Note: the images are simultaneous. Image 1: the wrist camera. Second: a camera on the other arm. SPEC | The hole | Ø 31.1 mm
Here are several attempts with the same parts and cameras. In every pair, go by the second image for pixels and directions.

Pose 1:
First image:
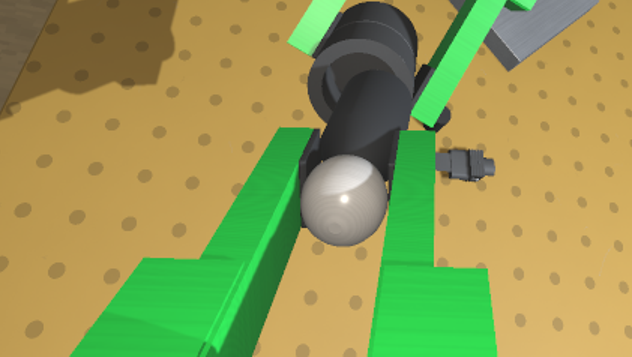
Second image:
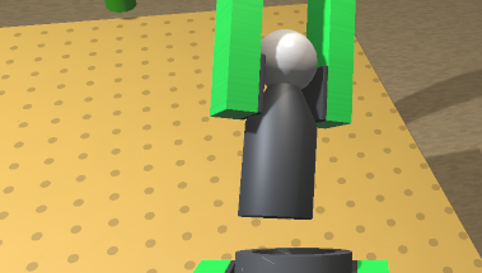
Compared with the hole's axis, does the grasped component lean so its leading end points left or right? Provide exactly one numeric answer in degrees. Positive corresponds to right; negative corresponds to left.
-2
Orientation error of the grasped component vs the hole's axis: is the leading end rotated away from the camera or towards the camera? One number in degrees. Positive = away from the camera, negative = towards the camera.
-1
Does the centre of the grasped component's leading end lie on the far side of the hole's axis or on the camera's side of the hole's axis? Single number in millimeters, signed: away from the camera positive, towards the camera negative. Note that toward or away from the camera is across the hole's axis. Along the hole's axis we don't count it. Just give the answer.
-4
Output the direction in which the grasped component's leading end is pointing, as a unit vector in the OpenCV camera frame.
[-0.04, 0.98, -0.17]

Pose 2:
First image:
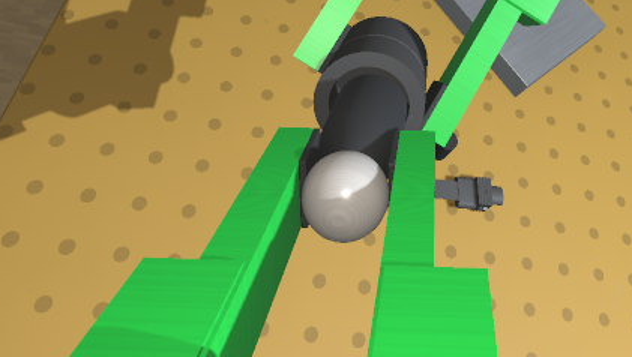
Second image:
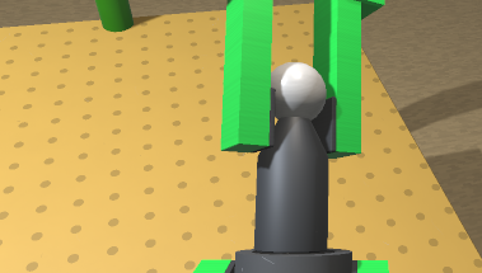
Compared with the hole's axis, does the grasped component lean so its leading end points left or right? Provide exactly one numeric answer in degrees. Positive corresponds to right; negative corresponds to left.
0
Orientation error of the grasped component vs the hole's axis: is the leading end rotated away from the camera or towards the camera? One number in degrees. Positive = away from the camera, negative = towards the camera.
0
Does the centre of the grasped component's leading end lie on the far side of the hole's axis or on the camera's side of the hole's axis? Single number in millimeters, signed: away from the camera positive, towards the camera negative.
0
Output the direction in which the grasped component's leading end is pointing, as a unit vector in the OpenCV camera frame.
[-0.01, 0.99, -0.15]

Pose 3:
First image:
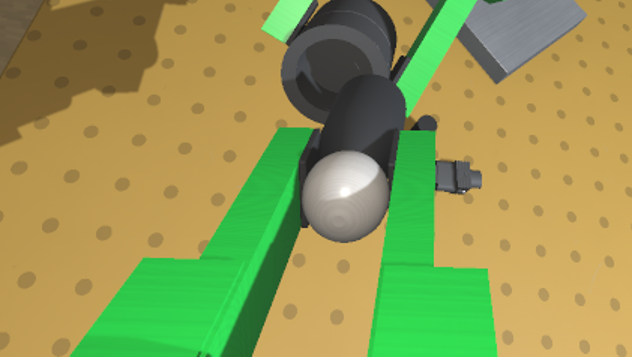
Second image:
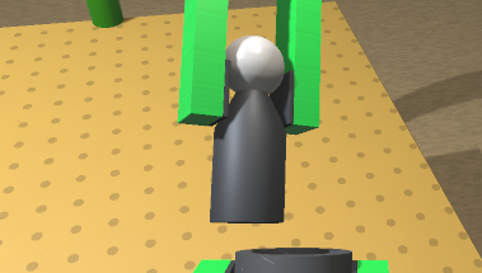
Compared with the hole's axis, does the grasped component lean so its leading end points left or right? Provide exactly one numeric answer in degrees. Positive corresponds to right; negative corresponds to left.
0
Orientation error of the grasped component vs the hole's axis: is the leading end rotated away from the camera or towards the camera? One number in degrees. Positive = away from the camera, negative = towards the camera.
0
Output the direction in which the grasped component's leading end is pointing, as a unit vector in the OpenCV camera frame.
[-0.01, 0.99, -0.15]

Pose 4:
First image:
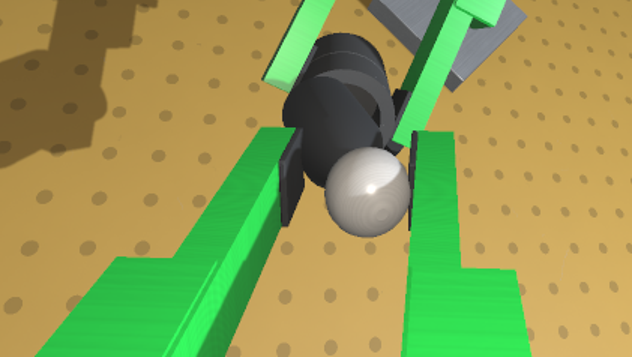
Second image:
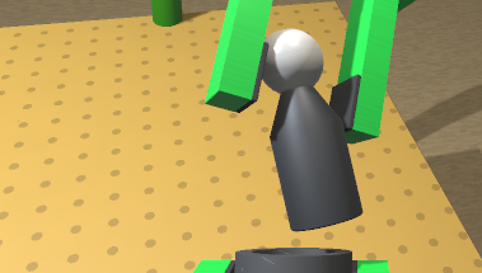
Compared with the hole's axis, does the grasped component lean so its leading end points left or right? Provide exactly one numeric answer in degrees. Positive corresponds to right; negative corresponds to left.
+14
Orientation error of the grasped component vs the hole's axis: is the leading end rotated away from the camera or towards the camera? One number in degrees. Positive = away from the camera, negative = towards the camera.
+6
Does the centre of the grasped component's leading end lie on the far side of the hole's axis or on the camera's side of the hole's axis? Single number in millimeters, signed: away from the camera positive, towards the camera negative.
-5
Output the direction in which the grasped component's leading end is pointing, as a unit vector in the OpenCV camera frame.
[0.23, 0.97, -0.02]

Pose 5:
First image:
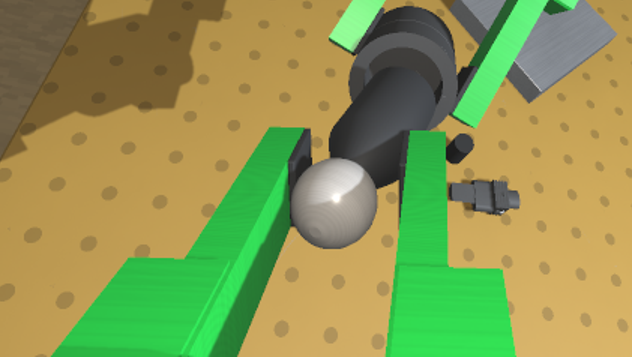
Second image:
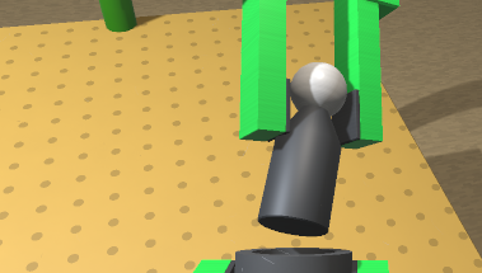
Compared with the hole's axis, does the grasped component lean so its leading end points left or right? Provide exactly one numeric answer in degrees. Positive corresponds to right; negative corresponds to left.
-9
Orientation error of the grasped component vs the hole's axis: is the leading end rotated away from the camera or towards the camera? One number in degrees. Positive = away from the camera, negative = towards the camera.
-15
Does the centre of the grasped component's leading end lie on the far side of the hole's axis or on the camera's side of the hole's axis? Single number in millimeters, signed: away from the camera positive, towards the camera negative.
+2
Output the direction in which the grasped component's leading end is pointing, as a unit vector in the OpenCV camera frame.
[-0.14, 0.90, -0.41]
